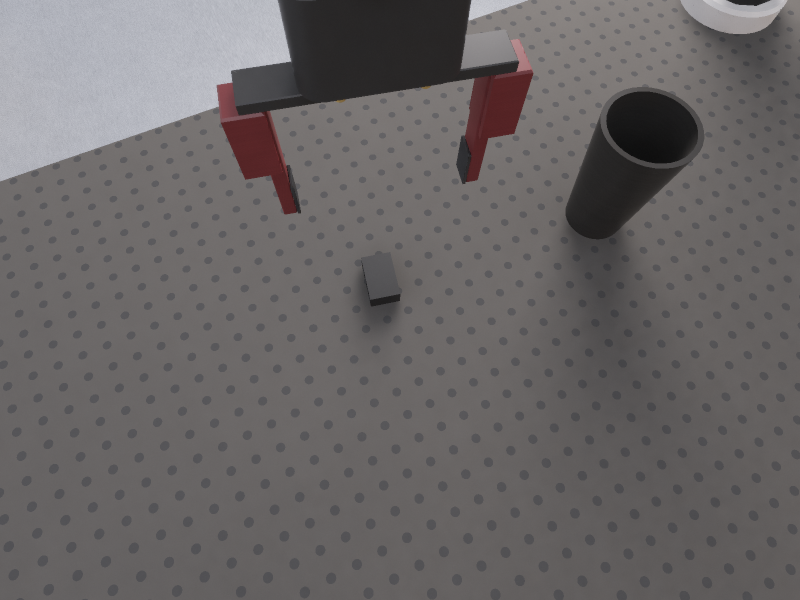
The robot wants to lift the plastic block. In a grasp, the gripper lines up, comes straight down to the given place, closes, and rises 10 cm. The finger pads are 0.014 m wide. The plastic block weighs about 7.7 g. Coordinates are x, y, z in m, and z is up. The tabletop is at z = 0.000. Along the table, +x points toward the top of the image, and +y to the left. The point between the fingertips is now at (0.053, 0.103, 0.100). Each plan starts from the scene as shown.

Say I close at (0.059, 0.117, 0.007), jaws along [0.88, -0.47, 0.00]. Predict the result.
It slips out as the fingers close.

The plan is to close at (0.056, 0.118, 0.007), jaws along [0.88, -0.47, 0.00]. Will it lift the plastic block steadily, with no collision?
No

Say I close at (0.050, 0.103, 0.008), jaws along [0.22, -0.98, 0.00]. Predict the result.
It's held firmly, and lifts cleanly.

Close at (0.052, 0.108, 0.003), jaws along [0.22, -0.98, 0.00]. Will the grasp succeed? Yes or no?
Yes

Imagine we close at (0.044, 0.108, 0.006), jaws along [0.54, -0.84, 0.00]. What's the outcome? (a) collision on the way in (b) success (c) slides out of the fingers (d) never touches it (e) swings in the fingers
b

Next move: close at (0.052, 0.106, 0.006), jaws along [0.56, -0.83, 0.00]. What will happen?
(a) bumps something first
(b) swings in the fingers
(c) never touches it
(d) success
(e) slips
d

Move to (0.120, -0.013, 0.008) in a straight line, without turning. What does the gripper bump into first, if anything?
The cup

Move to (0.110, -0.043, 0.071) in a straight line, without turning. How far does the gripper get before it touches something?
About 0.086 m

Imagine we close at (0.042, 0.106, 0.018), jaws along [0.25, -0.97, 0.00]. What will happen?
The fingers miss it, and close on air.

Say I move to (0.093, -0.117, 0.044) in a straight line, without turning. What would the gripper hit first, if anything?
The cup

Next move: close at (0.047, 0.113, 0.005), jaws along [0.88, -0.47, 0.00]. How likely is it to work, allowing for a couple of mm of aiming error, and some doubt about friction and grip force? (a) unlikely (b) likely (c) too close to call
c

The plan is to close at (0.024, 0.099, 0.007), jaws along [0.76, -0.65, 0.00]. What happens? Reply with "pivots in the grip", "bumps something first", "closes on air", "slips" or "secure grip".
slips
